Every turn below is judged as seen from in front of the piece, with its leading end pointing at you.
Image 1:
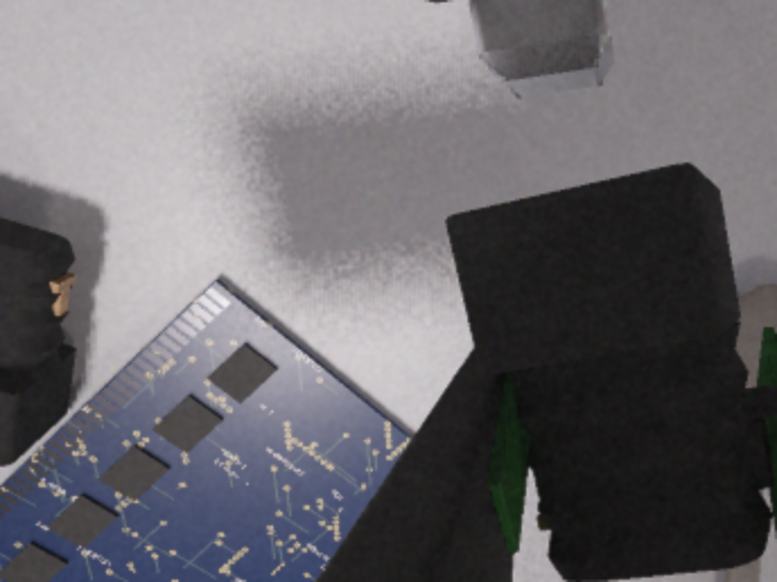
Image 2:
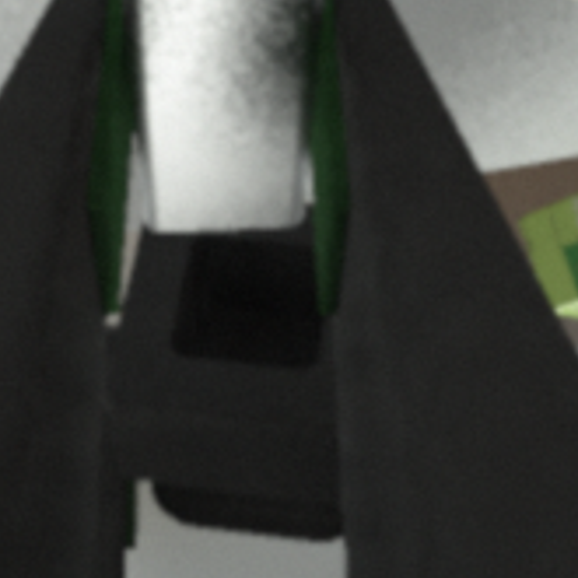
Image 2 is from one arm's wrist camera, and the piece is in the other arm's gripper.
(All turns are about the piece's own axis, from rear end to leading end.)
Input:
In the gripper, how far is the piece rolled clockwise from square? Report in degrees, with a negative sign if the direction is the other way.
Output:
12
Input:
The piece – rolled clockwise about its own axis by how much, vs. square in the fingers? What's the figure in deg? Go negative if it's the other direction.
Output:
12
